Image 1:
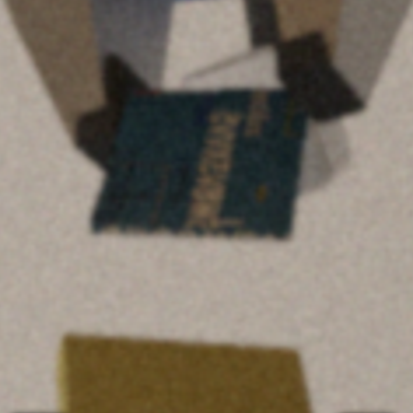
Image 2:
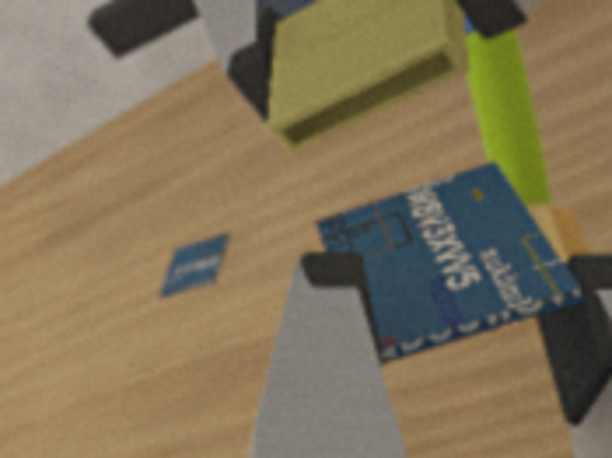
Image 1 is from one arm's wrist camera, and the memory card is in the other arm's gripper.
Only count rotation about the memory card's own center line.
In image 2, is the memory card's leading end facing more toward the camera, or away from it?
away
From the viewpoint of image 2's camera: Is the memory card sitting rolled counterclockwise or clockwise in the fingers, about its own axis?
counterclockwise
